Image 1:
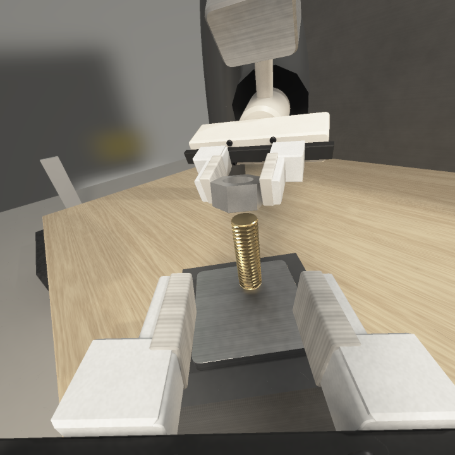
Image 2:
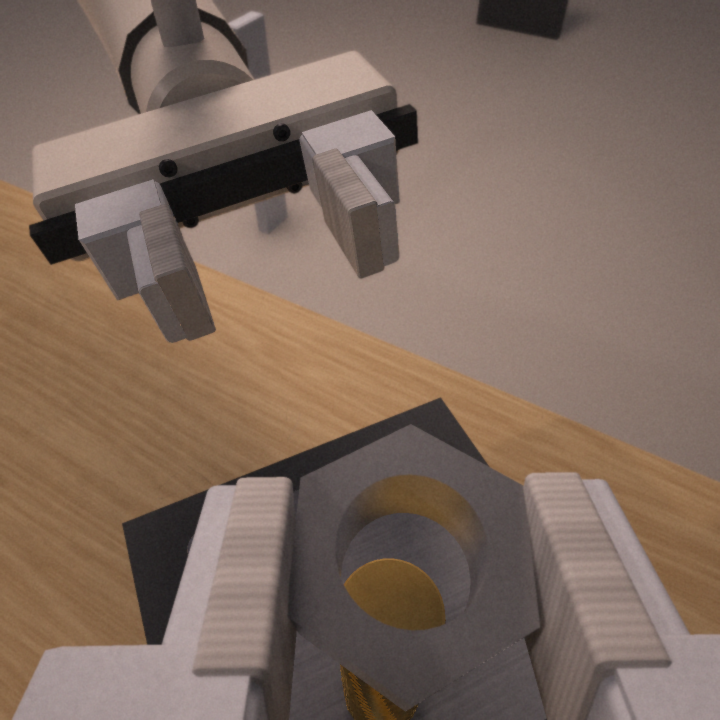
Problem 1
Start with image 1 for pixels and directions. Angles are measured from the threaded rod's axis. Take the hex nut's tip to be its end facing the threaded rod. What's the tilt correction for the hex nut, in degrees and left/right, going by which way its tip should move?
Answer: 3° right

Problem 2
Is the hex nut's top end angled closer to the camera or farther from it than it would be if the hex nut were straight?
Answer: It's angled farther from the camera.

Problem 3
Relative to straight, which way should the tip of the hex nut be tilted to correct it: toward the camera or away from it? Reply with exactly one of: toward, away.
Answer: away

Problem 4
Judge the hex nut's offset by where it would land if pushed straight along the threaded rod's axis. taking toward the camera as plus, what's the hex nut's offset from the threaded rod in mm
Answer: +0.8 mm

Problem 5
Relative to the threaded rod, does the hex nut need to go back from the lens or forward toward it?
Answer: Back from the lens, 0.8 mm.

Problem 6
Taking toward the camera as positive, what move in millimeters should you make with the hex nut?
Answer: -0.8 mm

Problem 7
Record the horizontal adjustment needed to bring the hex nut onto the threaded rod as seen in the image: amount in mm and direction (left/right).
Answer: 2.4 mm right

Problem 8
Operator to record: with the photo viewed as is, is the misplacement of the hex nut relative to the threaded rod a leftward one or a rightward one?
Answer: Leftward

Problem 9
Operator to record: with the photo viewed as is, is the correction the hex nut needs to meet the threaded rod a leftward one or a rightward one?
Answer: Rightward
